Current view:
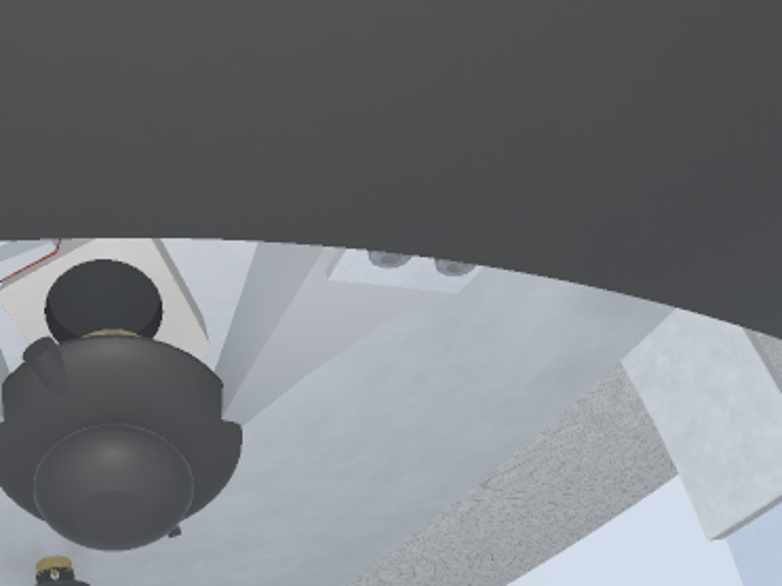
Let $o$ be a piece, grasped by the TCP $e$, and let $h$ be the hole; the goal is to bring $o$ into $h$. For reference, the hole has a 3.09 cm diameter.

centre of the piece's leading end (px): [112, 376]
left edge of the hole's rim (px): [44, 313]
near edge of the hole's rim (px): [103, 259]
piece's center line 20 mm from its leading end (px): [112, 425]
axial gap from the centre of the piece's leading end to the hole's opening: 13.7 mm
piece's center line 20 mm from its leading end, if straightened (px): [112, 425]
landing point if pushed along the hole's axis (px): [112, 348]
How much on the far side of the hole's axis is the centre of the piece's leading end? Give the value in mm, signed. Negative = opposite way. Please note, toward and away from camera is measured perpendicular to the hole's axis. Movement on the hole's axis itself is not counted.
11.3
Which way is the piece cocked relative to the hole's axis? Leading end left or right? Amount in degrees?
0 degrees
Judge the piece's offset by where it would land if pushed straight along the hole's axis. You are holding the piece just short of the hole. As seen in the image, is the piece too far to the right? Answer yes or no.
Yes
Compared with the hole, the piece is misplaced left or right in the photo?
Right
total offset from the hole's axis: 11.5 mm
